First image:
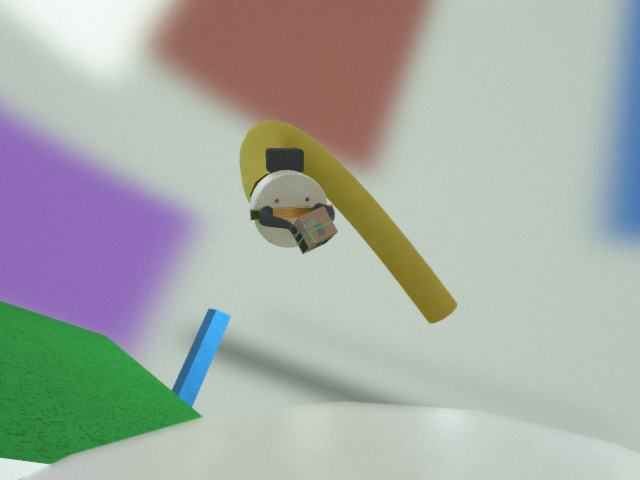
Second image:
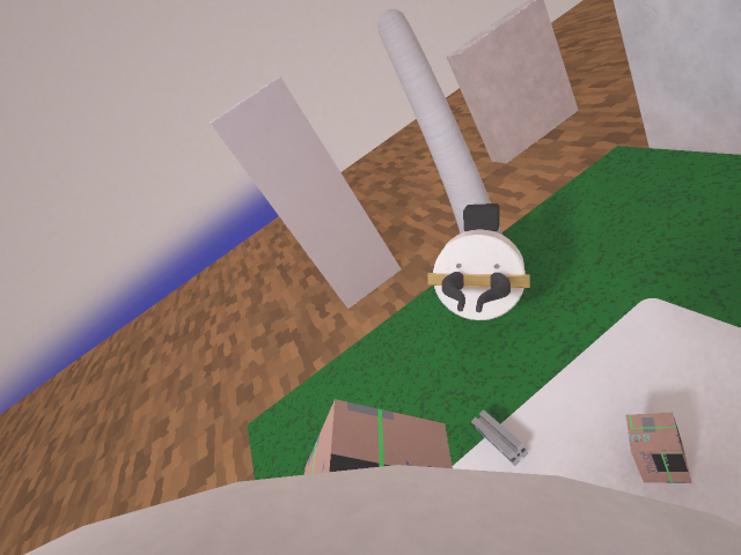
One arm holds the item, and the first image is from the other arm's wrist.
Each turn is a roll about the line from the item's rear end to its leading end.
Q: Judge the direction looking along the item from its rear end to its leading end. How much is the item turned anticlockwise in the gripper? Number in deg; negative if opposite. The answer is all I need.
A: -19
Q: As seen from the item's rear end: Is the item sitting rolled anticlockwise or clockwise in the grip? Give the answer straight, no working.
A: Clockwise
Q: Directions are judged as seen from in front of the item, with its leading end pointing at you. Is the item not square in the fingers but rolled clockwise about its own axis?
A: No
